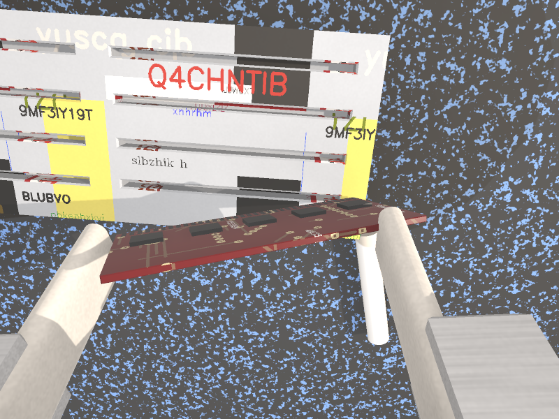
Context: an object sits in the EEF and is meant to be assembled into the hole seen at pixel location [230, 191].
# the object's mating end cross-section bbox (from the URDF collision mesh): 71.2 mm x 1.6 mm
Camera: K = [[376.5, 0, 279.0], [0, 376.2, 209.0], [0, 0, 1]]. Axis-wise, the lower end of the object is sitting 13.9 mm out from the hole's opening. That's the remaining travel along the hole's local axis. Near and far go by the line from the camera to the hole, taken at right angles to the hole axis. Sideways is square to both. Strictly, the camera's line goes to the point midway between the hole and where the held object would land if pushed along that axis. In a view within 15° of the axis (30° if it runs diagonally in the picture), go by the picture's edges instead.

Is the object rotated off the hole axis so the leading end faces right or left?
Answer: left
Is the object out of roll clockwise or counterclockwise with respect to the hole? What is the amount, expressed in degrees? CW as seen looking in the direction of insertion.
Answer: counterclockwise, 8°
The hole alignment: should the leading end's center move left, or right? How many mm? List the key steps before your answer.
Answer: Leading end at [246, 216], hole at [230, 191]
Gap along the axis ≈ 13.9 mm
Pushed straight in, it lands at [251, 201]
Its miss has a component of 23.2 px right
Scale that way ≈ 3.06 px/mm
Offset = 23.2 / 3.06 = 7.6 mm
So: left, 7.6 mm
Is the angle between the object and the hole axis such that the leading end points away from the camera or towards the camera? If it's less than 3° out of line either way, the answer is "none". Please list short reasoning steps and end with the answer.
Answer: Leading end at [246, 216]
30 mm back along its center line: [278, 239]
If it were straight, that would be at [230, 265]
The difference has a component of 36.8 px towards the camera
At about 4.1 px/mm, that's 36.8 / 4.1 = 9.0 mm
Its rear end leans asin(9.0 / 30) = 17° that way, so its leading end points away from the camera
So: away
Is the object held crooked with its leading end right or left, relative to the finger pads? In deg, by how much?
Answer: left, 21°
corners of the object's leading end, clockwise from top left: [122, 233], [349, 197], [349, 202], [123, 239]
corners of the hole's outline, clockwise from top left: [123, 180], [337, 196], [336, 202], [124, 187]
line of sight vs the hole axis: 20°
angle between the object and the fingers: 34°
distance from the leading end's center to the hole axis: 7.6 mm
